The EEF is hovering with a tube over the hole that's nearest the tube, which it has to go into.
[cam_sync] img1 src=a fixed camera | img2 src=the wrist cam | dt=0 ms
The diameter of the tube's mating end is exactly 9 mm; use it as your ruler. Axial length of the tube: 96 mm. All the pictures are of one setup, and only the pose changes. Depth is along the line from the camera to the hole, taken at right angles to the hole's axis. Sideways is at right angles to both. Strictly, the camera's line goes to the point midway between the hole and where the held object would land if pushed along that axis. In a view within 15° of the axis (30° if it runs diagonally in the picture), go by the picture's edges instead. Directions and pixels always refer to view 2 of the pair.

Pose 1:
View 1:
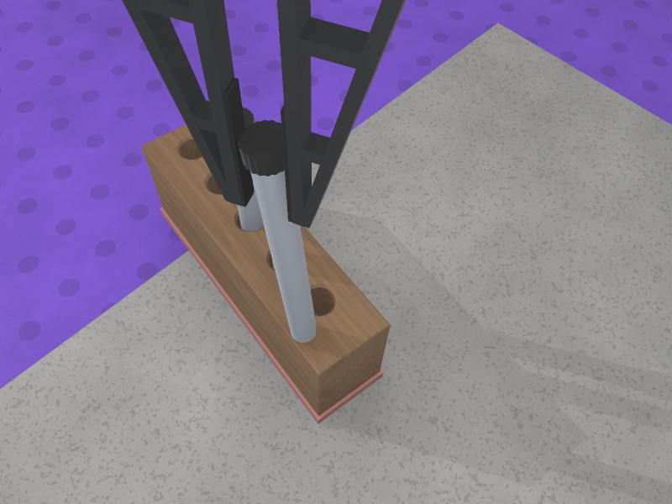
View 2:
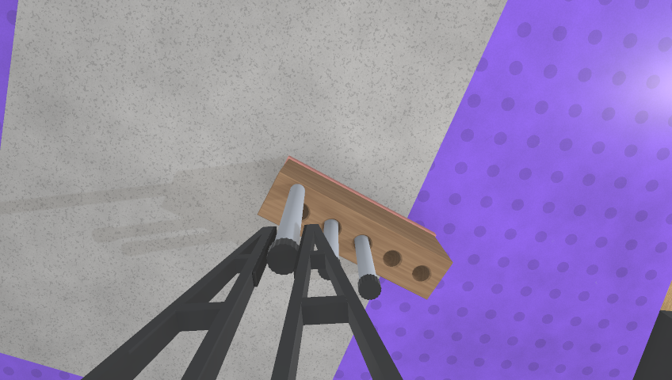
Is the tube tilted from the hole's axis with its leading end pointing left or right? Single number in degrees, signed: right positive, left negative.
-3
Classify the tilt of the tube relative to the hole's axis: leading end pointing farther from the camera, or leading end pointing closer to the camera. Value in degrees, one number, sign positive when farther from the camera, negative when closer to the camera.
3

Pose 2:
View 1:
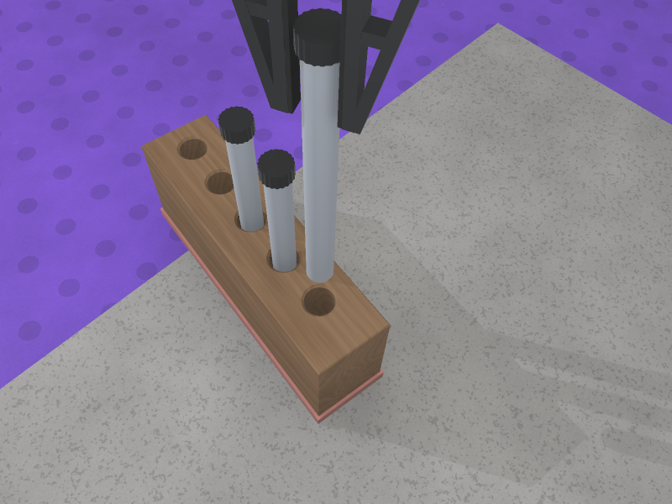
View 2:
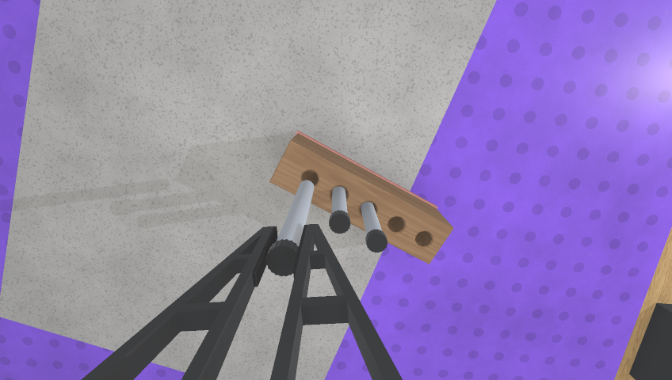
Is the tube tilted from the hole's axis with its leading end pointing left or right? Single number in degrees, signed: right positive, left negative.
0
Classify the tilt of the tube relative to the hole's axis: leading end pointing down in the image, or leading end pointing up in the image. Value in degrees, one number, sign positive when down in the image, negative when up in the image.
0

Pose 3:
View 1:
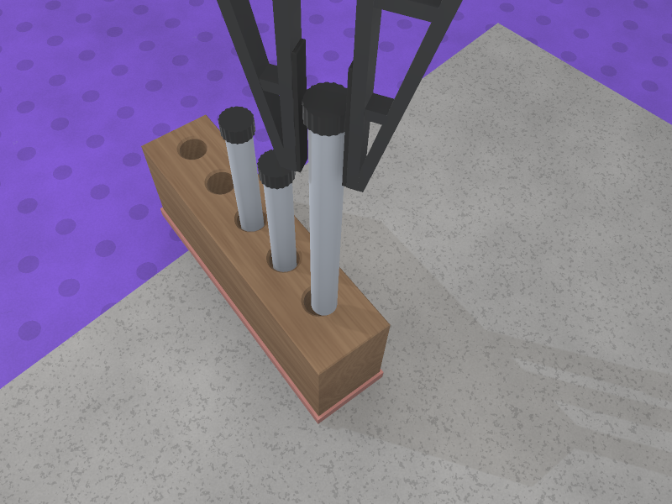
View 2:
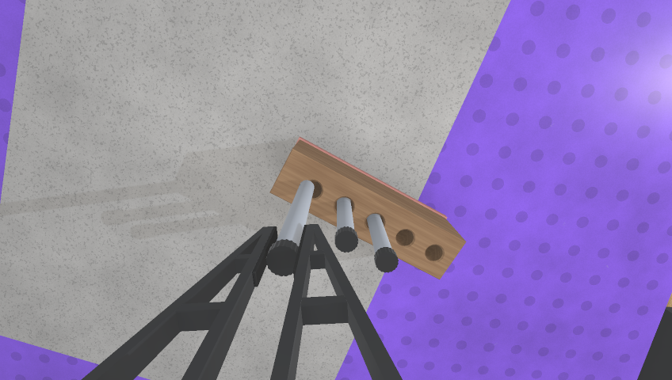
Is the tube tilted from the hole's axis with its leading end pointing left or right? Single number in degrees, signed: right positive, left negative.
0
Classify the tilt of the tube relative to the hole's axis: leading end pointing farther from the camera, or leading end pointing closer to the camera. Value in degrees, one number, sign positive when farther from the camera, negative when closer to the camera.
0

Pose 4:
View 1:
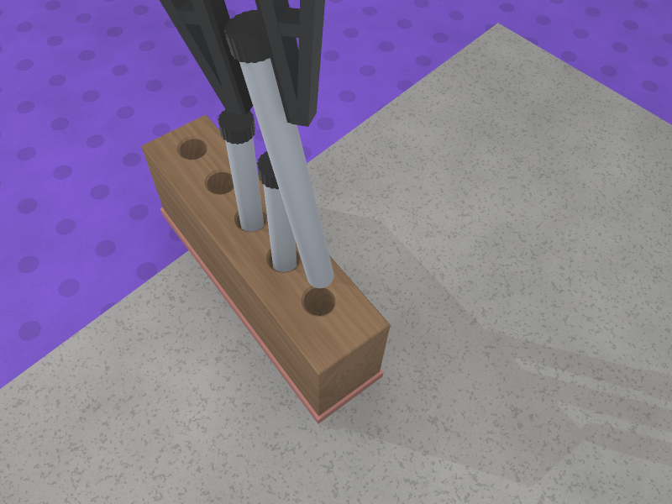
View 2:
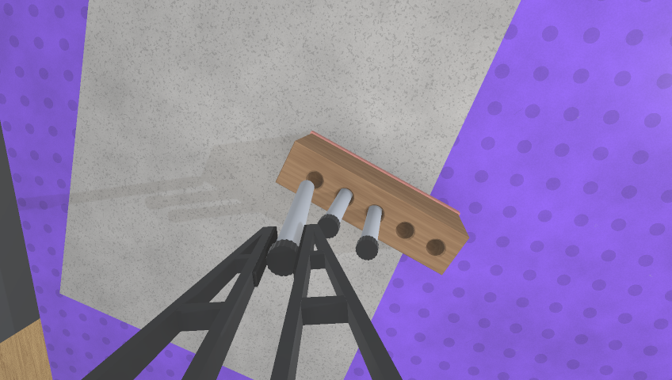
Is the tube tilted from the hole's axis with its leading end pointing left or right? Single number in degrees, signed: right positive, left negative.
-10

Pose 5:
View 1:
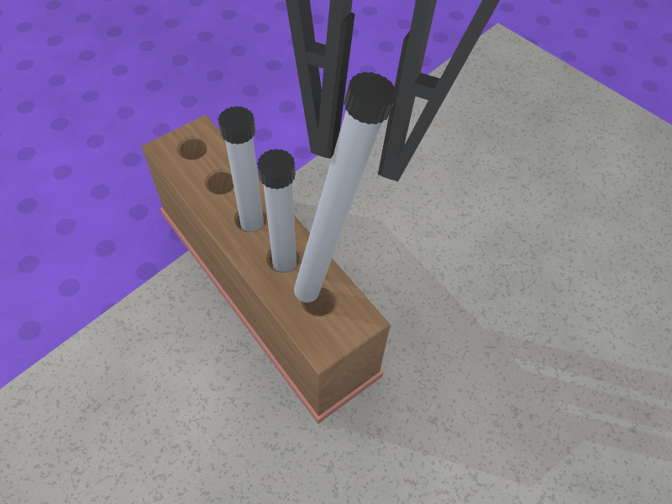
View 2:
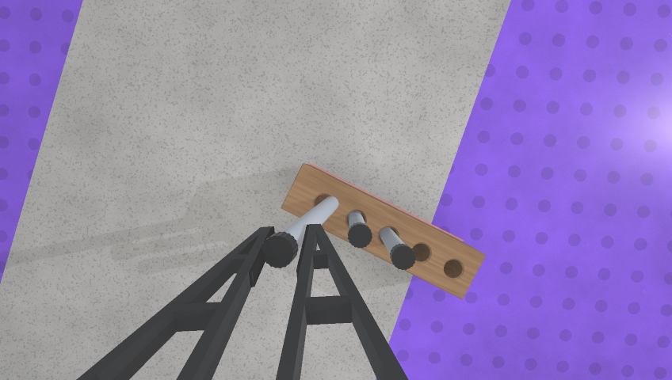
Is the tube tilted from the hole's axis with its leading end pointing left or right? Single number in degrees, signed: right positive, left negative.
9
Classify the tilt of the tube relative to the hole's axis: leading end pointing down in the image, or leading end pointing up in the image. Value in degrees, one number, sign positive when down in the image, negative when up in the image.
-5

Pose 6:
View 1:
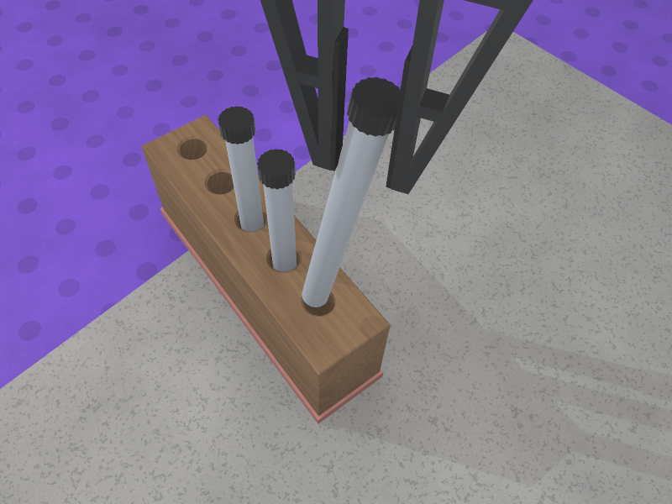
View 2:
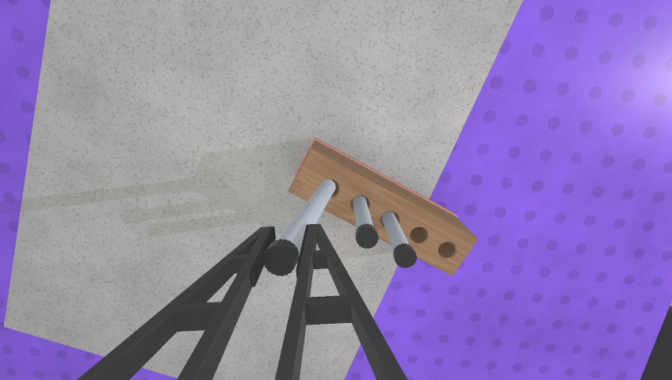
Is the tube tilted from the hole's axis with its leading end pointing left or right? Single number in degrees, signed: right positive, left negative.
9
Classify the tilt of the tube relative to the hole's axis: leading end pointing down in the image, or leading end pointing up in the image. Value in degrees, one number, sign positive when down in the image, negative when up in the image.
0
